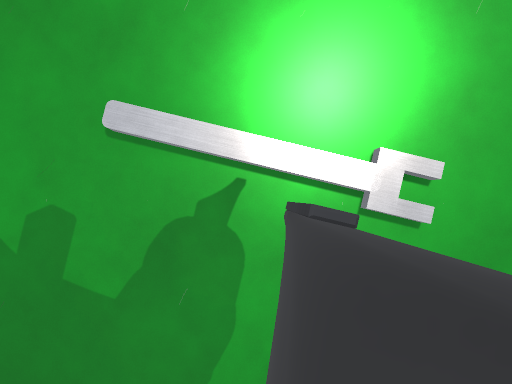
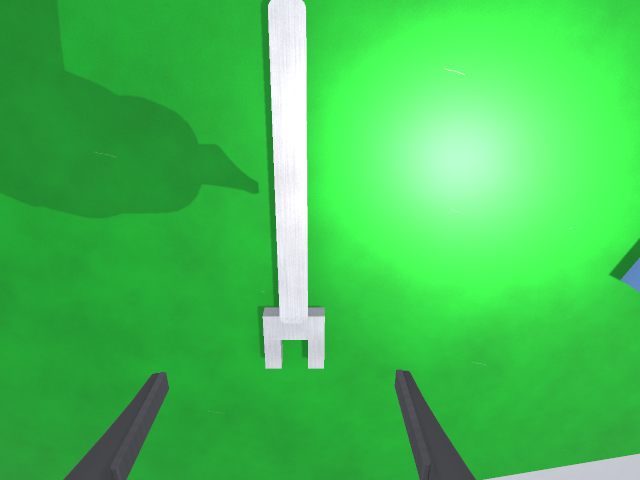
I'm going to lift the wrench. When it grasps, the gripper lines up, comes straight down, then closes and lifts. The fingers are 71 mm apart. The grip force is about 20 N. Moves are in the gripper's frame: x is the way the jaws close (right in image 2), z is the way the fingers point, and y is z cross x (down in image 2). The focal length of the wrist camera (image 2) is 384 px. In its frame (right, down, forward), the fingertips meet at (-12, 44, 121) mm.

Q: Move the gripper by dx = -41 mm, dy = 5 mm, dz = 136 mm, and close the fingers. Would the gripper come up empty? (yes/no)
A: yes

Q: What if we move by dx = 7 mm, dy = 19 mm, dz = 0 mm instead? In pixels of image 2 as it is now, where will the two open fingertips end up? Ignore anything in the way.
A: (196, 425) and (410, 422)

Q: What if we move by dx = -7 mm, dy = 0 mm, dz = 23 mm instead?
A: (169, 335) and (363, 334)

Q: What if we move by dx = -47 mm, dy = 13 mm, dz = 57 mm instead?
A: (113, 314) and (268, 313)

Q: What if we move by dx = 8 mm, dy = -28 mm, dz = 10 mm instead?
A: (193, 286) and (421, 284)

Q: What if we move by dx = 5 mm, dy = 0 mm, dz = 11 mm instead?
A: (194, 356) and (403, 354)

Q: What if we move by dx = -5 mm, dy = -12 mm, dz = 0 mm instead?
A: (145, 349) and (381, 346)
